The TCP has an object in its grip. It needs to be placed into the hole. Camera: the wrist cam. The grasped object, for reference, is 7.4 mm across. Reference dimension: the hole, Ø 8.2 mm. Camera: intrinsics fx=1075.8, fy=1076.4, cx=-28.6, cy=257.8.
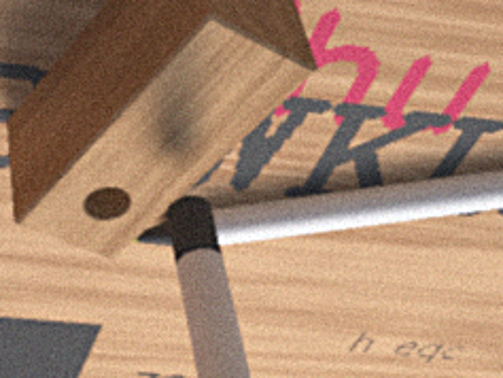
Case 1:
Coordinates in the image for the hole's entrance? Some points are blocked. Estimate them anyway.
[107, 204]

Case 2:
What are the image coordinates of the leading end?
[187, 206]

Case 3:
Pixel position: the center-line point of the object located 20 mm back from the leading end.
[208, 304]

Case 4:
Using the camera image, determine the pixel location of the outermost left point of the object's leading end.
[170, 209]

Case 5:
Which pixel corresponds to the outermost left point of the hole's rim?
[83, 208]

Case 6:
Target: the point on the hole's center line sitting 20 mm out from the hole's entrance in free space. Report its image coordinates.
[120, 297]

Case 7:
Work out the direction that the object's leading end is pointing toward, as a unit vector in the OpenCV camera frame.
[-0.03, -0.78, 0.63]

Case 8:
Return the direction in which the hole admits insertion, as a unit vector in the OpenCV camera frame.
[-0.03, -0.78, 0.63]

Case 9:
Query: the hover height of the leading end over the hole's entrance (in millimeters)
6.3

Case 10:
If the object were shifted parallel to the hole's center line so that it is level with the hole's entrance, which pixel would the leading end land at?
[181, 177]

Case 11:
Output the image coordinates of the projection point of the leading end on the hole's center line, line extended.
[111, 232]

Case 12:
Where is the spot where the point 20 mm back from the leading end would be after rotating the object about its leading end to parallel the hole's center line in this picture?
[207, 304]

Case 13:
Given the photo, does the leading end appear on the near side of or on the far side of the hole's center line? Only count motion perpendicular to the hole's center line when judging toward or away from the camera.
near side

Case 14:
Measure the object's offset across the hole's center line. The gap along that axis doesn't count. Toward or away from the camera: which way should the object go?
Away from the camera

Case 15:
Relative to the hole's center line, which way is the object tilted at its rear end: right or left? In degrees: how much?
0.3° right

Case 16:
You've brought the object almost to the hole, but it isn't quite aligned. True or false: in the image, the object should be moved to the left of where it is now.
True
